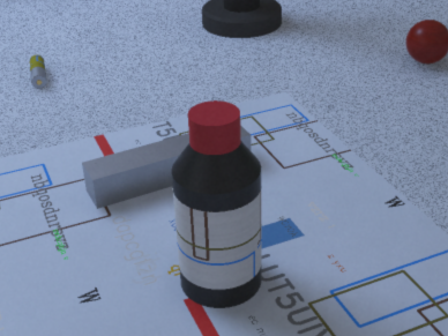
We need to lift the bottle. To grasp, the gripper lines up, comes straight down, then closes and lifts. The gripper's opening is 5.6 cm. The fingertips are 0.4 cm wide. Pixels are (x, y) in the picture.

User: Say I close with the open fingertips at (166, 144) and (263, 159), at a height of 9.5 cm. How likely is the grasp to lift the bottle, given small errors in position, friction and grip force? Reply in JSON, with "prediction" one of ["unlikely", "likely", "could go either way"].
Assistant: {"prediction": "likely"}
